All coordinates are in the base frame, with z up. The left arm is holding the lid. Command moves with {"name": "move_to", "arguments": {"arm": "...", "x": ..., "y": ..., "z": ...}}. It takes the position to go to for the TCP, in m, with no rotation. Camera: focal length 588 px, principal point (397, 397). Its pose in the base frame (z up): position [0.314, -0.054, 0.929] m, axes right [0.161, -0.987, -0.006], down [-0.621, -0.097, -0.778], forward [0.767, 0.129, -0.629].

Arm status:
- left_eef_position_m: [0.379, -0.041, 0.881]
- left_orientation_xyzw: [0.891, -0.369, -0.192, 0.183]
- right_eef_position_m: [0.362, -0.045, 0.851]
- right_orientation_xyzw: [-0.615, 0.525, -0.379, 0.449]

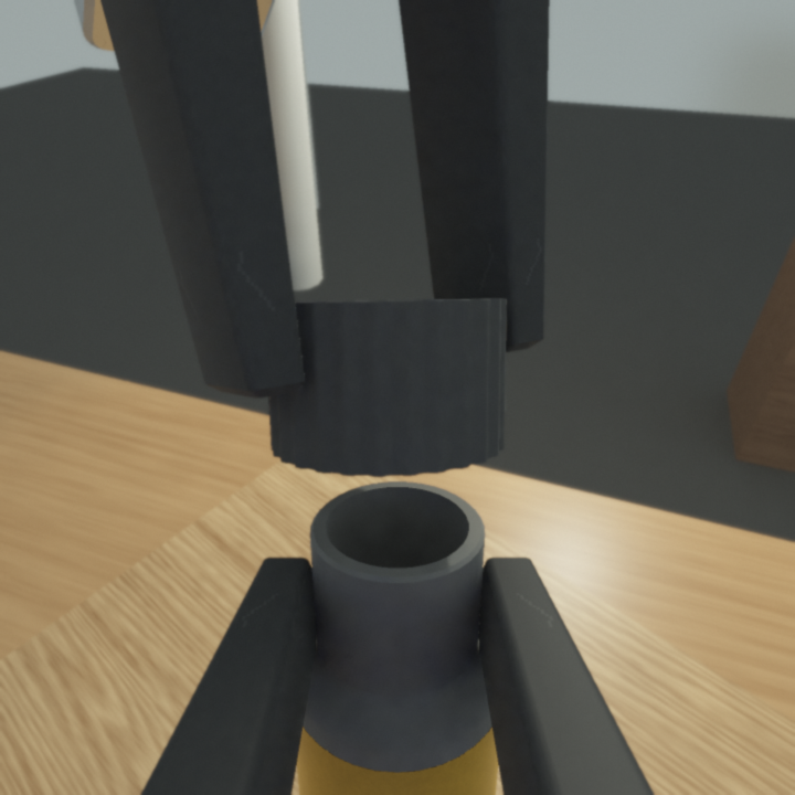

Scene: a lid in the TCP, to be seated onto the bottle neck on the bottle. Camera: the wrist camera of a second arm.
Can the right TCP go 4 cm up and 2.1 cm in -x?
{"name": "move_to", "arguments": {"arm": "right", "x": 0.341, "y": -0.045, "z": 0.891}}
